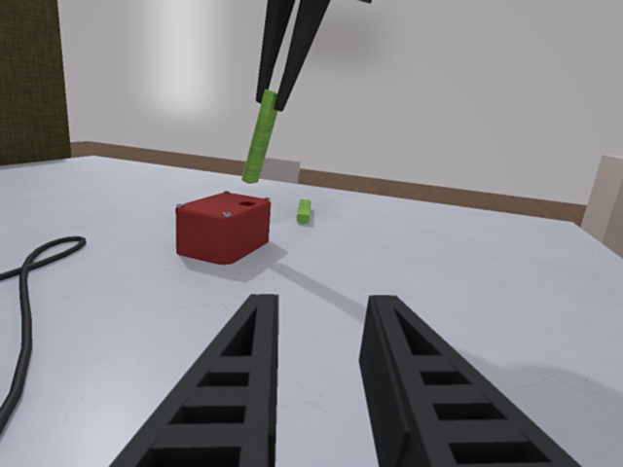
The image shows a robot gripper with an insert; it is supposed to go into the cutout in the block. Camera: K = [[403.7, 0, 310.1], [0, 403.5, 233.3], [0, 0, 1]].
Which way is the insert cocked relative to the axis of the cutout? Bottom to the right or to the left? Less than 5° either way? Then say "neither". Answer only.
Left
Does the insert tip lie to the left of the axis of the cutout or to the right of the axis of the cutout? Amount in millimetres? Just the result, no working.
Right, 0.5 mm
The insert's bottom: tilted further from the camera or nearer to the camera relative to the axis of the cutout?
Further
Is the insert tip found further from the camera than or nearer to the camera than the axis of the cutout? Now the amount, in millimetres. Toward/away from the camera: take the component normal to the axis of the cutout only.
Hard to tell from this view: somewhere between 13.0 mm nearer and 2.0 mm further. I'd look again from closer, or from another side.
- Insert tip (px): [250, 181]
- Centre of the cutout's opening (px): [248, 203]
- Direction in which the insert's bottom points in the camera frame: [-0.31, 0.88, 0.37]
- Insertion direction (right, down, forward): [-0.09, 0.95, 0.30]
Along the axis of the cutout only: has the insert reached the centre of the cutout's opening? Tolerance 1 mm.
No
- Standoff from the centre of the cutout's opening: 18.8 mm
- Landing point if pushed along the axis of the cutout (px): [249, 203]
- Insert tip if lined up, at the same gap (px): [249, 181]
